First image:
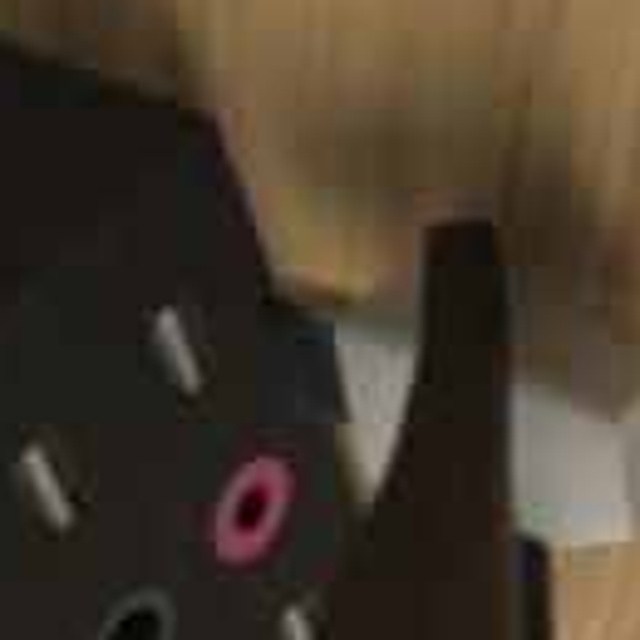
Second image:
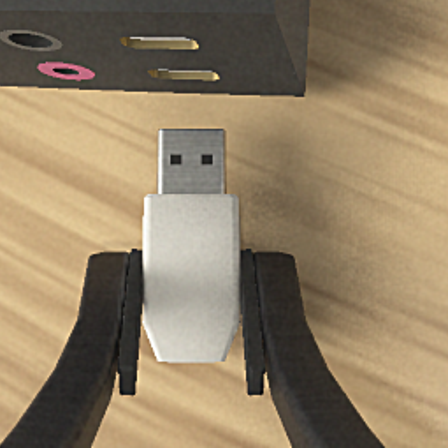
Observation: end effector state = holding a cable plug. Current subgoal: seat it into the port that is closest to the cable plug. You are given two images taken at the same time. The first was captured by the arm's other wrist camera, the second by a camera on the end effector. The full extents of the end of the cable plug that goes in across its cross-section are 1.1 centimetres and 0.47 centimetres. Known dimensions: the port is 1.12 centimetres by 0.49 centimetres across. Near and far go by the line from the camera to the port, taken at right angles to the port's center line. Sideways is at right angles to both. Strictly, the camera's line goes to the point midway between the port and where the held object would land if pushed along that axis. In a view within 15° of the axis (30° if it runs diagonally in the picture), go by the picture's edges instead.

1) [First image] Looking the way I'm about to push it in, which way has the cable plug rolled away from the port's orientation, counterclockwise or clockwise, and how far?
Clockwise, 13°.
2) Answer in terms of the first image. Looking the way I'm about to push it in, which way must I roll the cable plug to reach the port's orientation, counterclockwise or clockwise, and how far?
Counterclockwise, 13°.
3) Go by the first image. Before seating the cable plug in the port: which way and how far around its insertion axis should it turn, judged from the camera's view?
counterclockwise 13°
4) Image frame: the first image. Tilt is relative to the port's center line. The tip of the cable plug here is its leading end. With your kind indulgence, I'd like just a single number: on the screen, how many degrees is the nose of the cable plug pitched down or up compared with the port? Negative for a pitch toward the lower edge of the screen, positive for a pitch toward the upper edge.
-4°
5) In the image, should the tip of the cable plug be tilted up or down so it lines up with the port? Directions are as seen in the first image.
up
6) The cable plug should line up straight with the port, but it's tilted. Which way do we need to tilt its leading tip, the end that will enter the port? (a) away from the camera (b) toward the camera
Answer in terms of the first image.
b
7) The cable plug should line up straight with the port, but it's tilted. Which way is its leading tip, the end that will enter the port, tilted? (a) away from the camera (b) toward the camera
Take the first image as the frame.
a
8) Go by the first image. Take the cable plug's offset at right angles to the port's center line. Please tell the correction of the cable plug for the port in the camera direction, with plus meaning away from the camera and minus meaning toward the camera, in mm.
-2 mm
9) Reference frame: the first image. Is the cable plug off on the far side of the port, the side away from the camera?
Yes
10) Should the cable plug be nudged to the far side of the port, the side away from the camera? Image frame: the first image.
No
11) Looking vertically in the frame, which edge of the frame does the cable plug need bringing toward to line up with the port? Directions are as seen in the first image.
The bottom edge
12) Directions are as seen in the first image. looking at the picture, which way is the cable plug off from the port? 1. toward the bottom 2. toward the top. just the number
2
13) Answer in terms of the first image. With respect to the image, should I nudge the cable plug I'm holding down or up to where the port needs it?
down
